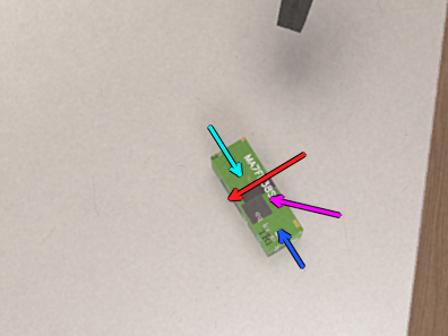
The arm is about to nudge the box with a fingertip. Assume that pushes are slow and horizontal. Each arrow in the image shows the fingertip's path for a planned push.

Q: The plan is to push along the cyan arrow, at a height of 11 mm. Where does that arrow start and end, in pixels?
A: From (210, 127) to (239, 174)

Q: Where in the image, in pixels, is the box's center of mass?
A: (256, 198)

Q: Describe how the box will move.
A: It slides along with almost no turn.
